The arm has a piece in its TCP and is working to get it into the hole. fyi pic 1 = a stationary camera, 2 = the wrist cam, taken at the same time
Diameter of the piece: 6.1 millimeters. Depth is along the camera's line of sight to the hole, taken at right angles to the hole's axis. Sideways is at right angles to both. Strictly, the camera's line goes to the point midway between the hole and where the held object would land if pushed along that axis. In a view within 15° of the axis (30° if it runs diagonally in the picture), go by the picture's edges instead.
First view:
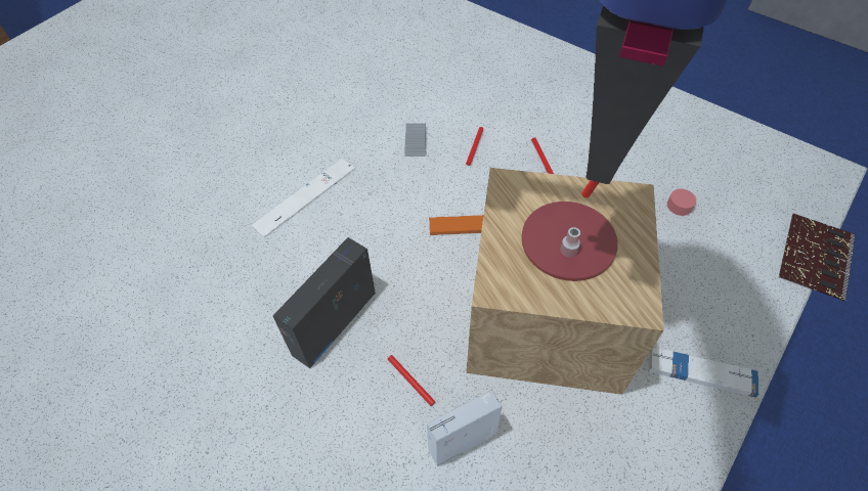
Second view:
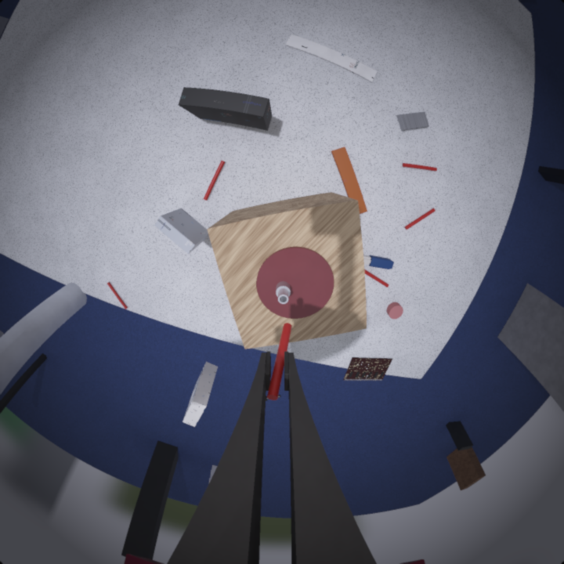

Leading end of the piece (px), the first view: [585, 194]
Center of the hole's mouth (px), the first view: [574, 232]
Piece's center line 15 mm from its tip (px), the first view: [593, 183]
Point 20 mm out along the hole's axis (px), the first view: [579, 215]
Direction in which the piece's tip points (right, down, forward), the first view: [-0.09, 0.39, 0.92]
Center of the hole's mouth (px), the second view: [283, 299]
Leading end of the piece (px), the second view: [287, 325]
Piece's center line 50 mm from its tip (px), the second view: [275, 384]
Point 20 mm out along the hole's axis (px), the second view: [283, 311]
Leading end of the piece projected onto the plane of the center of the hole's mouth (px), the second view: [286, 299]
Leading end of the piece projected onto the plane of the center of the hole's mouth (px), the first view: [575, 229]
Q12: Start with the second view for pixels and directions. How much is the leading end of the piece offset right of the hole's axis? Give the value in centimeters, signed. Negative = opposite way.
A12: 0.30
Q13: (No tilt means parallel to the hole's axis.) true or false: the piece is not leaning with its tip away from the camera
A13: true
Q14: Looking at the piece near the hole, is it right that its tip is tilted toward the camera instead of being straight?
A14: Yes
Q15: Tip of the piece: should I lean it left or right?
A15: Left.
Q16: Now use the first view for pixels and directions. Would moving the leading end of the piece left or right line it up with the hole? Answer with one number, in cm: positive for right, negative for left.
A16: 0.00
